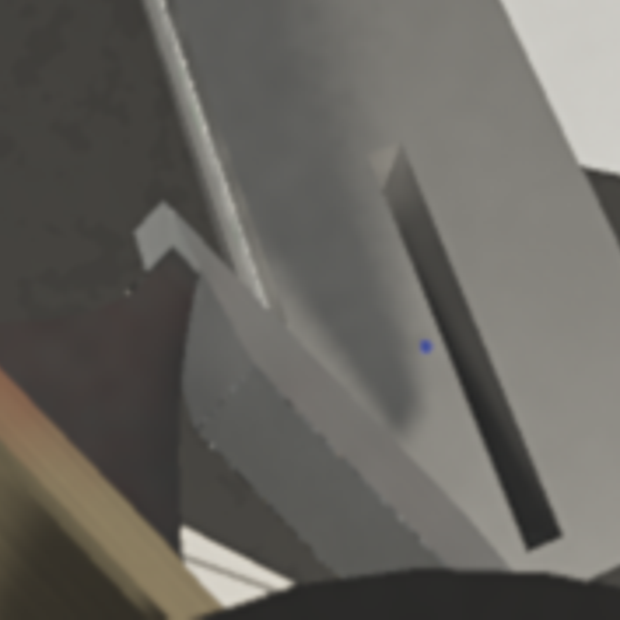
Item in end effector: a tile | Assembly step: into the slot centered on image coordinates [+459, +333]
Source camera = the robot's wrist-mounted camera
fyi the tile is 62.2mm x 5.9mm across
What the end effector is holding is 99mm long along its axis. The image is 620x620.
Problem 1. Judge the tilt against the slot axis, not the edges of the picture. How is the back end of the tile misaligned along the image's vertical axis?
Tilted down
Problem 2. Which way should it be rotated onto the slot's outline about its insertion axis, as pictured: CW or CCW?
CW
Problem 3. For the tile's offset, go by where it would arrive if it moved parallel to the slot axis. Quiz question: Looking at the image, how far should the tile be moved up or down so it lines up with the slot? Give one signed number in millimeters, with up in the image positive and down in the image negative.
+7.2 mm
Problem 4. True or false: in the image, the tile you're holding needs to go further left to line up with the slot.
False
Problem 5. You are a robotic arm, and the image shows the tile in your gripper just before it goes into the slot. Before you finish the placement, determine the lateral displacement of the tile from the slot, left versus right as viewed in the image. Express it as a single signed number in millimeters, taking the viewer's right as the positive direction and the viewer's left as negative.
-26.3 mm
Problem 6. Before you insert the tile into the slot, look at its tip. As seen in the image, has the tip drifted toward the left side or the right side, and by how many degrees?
The left side, 8 degrees
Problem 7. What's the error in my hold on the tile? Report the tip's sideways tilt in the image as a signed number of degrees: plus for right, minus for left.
-8°
